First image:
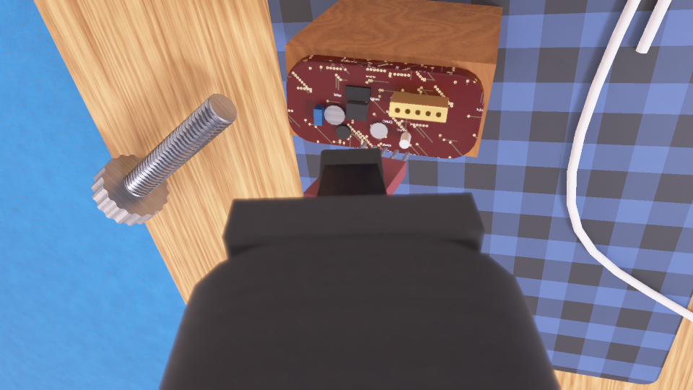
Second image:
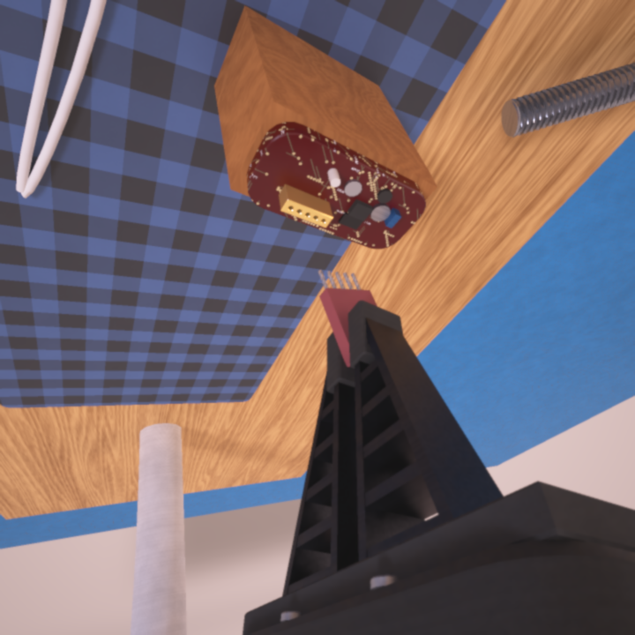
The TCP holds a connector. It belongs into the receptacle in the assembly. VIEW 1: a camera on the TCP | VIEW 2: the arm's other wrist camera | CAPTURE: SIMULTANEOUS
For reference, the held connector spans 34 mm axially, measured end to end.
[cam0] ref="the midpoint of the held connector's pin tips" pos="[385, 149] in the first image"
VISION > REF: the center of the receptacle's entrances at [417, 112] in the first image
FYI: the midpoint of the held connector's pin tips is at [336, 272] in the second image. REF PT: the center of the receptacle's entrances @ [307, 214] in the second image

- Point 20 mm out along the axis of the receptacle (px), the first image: [412, 140]
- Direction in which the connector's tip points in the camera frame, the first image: [0.41, -0.50, 0.76]
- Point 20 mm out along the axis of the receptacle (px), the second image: [315, 252]
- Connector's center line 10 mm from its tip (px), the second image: [346, 296]
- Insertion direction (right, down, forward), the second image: [-0.16, -0.79, 0.59]
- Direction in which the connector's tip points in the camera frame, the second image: [-0.32, -0.83, 0.45]
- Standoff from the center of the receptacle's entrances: 26.8 mm
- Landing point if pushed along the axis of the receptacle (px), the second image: [324, 221]
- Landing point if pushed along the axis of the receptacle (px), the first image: [396, 110]
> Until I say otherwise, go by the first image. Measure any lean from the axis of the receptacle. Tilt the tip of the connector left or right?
Left
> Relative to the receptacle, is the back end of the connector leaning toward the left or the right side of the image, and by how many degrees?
Toward the left side, 13 degrees
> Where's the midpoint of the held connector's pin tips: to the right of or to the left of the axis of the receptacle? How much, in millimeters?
Left, 7.1 mm
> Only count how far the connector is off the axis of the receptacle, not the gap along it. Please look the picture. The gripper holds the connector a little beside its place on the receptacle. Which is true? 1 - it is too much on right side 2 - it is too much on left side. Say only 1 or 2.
2
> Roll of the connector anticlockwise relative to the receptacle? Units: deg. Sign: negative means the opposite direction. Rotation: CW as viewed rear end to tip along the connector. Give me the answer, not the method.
2
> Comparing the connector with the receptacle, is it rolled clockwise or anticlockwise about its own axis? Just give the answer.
Anticlockwise
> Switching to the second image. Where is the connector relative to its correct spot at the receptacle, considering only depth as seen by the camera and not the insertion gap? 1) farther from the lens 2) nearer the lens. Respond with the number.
1
